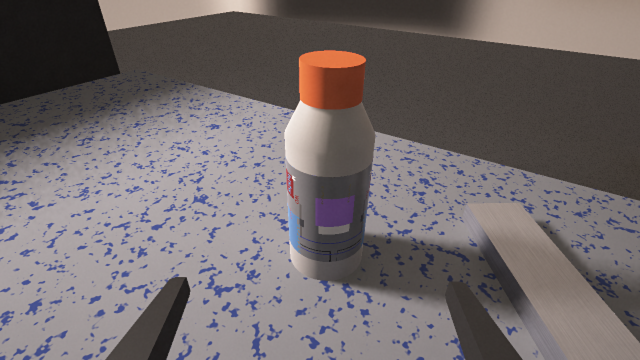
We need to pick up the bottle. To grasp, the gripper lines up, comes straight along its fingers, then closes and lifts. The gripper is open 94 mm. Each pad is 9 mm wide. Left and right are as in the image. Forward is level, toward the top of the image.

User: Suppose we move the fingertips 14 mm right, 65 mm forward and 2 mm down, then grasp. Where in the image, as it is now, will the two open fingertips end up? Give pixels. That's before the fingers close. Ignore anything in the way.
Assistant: (255, 186) and (434, 189)

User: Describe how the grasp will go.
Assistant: It's held firmly, and lifts cleanly.
